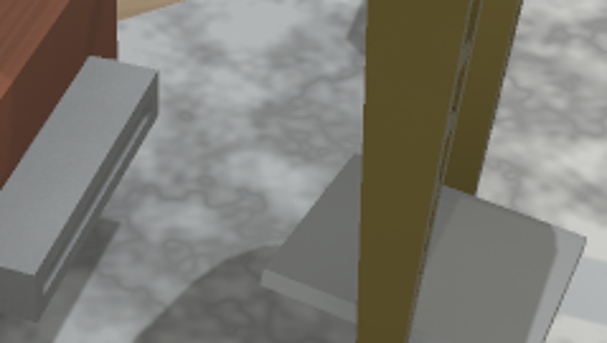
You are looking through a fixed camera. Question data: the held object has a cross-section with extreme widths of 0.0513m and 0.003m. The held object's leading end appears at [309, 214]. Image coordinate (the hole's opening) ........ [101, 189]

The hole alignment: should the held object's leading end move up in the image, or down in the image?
Down
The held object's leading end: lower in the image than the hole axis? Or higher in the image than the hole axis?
Higher
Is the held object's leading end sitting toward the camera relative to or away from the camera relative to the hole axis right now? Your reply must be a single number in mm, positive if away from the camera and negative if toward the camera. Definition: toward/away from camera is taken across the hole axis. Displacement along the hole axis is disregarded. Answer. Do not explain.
-2.5
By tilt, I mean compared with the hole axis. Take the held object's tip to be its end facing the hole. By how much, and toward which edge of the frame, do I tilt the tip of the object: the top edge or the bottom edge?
7° toward the bottom edge
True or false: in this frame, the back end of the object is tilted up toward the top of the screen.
False
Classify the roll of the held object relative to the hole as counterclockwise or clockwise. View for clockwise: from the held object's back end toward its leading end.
Clockwise
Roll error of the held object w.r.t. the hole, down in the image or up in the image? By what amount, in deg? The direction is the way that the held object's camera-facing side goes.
Up, 16°
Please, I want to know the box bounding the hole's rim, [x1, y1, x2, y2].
[43, 95, 151, 293]
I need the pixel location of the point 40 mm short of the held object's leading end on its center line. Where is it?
[544, 302]
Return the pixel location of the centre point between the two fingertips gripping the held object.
[417, 284]
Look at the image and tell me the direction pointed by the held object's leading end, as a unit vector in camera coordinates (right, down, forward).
[-0.88, -0.32, 0.35]
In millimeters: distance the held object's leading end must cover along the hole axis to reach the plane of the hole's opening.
37.4 mm
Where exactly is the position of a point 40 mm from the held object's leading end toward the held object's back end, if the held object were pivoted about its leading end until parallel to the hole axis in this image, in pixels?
[552, 271]
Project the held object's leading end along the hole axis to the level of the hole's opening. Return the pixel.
[102, 165]
